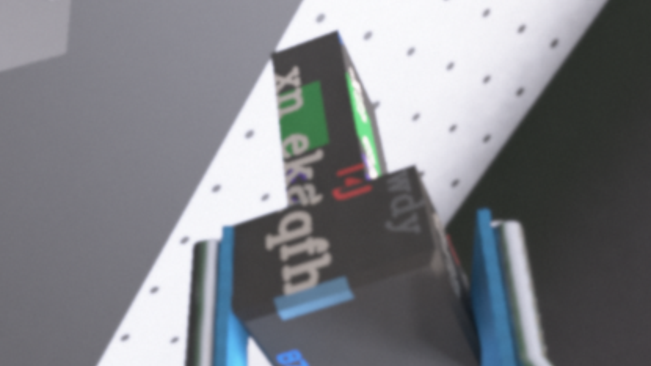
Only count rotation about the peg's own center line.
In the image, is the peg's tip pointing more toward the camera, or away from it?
away
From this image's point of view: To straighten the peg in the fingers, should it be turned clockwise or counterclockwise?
clockwise
